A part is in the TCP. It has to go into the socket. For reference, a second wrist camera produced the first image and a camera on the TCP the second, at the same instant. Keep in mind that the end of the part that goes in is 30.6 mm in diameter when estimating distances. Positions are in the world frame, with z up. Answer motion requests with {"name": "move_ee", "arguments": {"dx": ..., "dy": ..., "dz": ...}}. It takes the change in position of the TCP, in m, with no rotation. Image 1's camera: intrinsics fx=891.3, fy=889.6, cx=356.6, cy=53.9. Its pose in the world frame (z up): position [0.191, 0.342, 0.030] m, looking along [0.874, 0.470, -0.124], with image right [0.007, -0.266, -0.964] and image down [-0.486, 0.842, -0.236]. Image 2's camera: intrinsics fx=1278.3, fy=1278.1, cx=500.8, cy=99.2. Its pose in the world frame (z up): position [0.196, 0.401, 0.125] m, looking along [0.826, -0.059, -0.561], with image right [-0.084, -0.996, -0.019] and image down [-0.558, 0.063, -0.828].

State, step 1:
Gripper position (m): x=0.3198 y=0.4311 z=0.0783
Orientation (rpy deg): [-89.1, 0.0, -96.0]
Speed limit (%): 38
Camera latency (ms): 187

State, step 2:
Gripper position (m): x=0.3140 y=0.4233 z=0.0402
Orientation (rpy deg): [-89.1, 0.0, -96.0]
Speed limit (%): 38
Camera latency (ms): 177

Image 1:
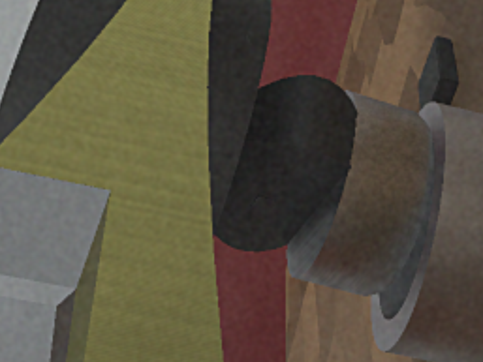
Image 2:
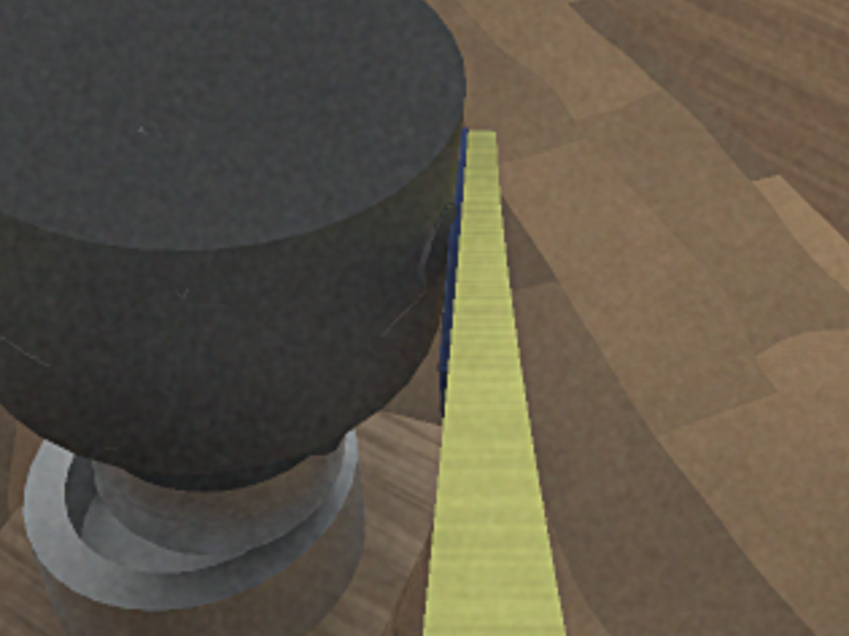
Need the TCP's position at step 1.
x=0.3198 y=0.4311 z=0.0783
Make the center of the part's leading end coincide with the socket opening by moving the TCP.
{"name": "move_ee", "arguments": {"dx": 0.0009, "dy": 0.0041, "dz": -0.0030}}
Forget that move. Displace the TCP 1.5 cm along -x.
{"name": "move_ee", "arguments": {"dx": -0.0150, "dy": 0.0000, "dz": 0.0000}}
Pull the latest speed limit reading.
38%
